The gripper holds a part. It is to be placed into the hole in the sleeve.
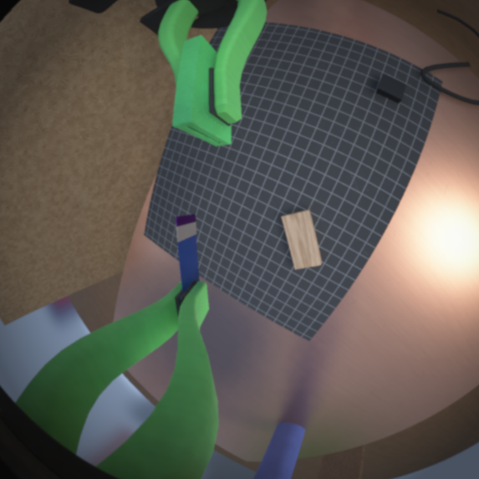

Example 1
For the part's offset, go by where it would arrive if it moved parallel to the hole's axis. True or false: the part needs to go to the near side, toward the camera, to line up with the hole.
True
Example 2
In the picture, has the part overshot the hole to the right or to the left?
It has overshot to the left.
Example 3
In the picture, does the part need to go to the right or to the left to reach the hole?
It needs to go to the right.
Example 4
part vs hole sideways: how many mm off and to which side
7.4 mm, left
